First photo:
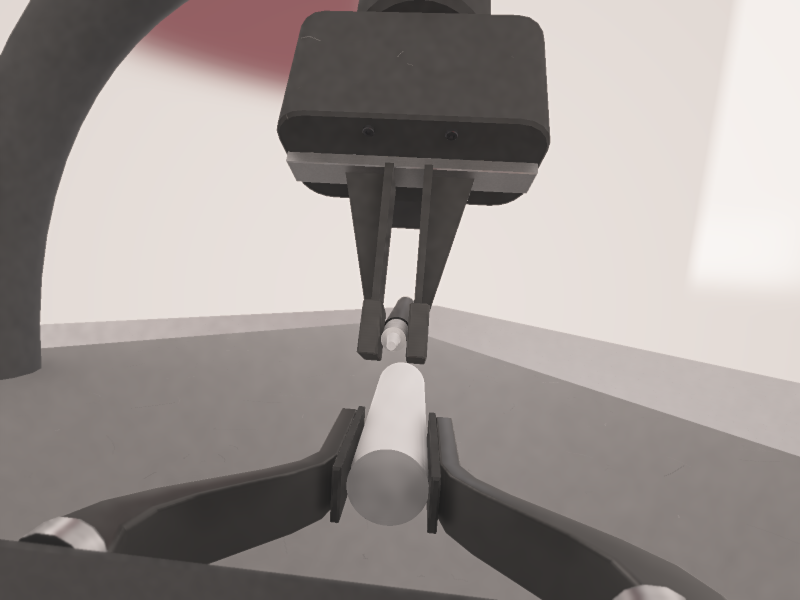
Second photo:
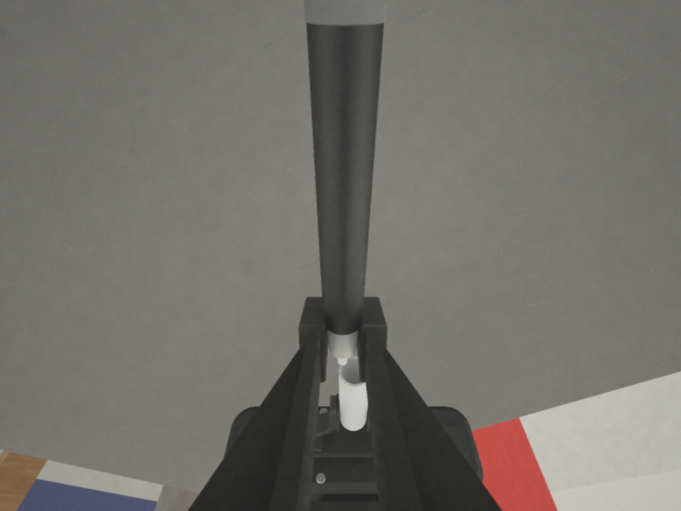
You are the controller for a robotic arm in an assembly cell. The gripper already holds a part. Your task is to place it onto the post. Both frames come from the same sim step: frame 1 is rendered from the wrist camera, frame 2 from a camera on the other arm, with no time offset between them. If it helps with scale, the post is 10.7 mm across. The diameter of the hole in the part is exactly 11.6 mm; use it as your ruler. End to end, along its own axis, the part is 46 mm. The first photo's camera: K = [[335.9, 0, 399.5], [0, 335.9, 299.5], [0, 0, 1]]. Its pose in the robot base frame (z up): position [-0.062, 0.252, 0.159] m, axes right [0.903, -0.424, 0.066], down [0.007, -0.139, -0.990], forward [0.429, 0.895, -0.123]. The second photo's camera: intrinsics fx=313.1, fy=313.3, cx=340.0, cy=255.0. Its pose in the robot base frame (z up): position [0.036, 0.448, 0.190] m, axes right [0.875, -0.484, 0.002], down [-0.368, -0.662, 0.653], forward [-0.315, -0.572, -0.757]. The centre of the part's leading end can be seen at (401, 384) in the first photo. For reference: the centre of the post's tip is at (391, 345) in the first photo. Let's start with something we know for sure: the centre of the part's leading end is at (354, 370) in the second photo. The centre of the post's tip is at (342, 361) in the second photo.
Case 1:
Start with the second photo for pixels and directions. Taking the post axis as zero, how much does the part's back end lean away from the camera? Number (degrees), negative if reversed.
0

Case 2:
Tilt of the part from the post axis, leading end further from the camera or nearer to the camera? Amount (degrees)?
0 degrees

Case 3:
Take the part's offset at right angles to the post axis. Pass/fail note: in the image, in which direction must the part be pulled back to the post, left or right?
Left

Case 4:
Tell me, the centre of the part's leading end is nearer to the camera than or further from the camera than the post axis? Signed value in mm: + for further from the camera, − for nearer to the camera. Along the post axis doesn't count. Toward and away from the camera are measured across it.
6.8
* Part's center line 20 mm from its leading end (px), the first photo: (397, 415)
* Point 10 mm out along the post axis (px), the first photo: (388, 353)
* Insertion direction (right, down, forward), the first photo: [0.07, -0.12, 0.99]
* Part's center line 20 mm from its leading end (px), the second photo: (354, 393)
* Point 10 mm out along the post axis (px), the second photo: (342, 375)
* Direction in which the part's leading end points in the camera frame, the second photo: [-0.01, -0.75, -0.66]
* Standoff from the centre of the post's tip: 18.3 mm
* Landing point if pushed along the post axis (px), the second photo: (356, 345)
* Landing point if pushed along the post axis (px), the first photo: (404, 365)

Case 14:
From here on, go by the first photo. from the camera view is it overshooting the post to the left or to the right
to the right

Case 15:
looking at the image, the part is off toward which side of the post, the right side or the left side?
the right side
